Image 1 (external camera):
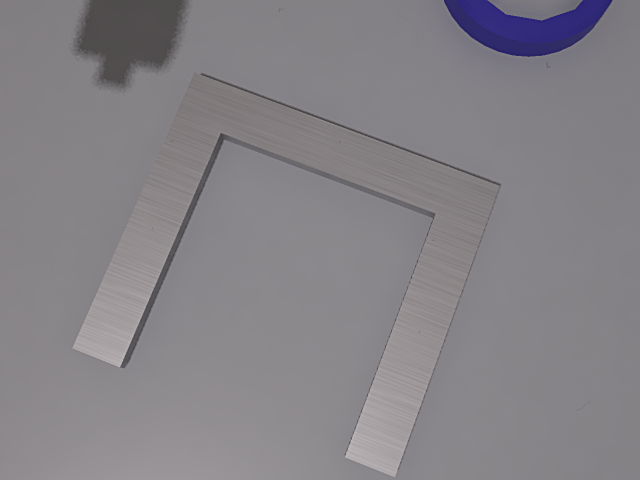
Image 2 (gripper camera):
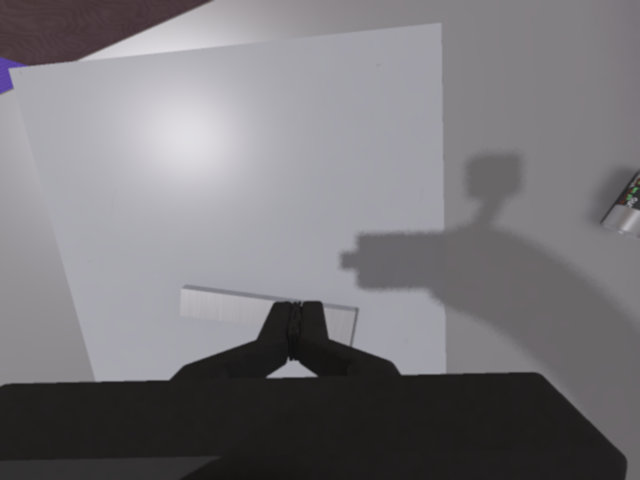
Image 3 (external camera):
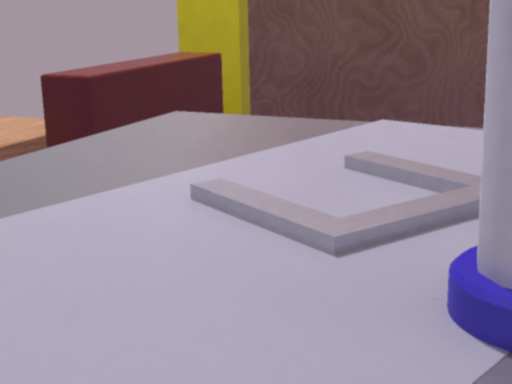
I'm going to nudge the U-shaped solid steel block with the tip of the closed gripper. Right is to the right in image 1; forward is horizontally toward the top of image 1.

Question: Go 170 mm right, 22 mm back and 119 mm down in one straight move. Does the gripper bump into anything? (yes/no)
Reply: no
